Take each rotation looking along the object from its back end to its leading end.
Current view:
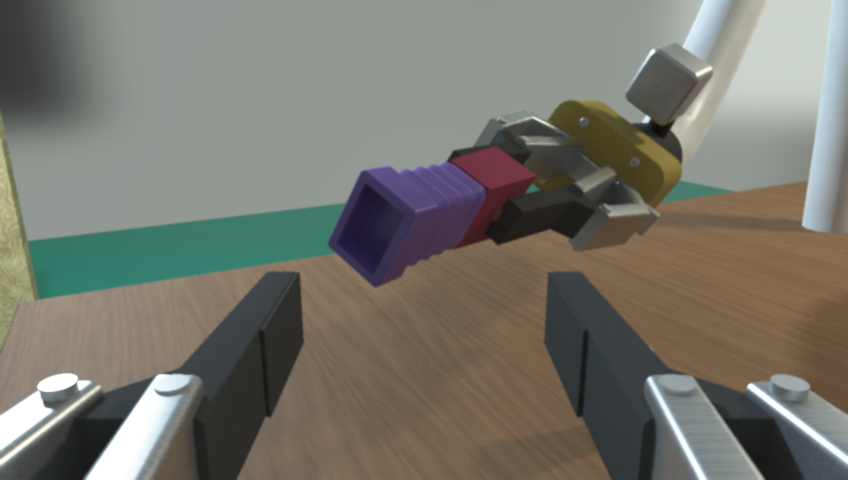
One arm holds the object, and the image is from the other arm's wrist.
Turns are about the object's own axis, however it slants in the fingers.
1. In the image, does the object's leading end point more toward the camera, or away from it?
Toward

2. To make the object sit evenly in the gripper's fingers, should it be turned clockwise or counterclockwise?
Counterclockwise
